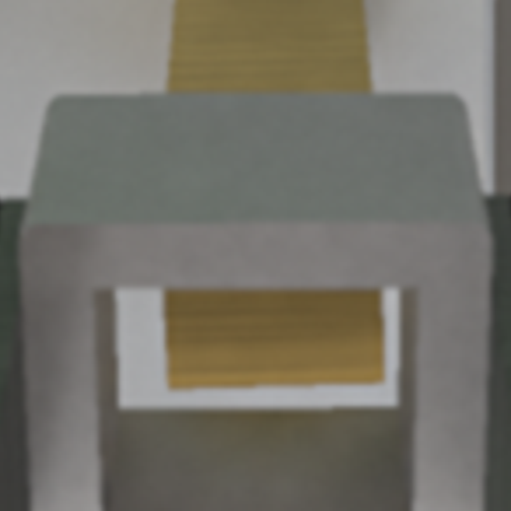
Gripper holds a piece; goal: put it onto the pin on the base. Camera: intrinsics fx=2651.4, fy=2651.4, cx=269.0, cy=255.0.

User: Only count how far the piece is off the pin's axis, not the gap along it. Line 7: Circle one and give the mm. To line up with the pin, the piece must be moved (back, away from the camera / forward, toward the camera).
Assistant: Back, away from the camera, 4 mm
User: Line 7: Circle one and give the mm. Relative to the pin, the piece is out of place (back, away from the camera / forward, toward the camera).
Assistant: Forward, toward the camera, 4 mm
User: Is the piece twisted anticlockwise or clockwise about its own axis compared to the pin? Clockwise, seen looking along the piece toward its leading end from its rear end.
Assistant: Clockwise
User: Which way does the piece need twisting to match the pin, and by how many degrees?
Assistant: Counterclockwise, 2°
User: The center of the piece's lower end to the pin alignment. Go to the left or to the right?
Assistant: Right
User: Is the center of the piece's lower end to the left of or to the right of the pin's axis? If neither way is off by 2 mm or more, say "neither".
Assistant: neither
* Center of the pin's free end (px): (272, 289)
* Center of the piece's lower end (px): (257, 281)
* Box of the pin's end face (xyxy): [156, 184, 385, 390]
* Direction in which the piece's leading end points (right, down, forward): [0.00, -0.42, 0.91]
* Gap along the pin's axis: 7 mm
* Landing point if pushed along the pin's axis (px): (258, 237)
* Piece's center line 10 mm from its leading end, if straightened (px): (257, 357)
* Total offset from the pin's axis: 4 mm
